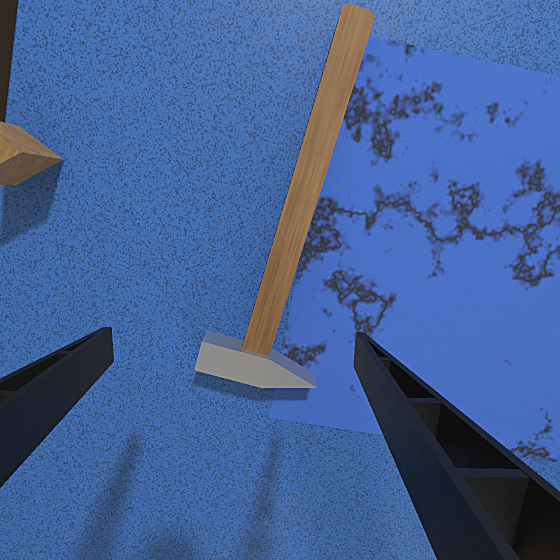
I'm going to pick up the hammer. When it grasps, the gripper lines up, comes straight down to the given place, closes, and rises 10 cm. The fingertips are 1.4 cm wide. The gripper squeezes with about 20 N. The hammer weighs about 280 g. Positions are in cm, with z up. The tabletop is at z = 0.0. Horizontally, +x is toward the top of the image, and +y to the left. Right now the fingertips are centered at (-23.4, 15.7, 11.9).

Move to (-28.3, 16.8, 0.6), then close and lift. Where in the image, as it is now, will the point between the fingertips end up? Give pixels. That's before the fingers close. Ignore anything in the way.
(238, 348)

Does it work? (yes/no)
yes

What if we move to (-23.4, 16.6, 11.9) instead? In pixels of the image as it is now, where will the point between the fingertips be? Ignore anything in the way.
(211, 346)

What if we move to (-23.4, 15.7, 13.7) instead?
(229, 367)

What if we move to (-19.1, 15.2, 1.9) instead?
(257, 218)

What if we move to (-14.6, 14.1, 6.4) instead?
(275, 130)

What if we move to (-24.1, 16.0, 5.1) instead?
(243, 310)

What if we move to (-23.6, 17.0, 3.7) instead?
(227, 296)

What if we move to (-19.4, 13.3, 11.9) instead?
(296, 243)

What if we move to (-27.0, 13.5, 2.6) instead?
(285, 342)
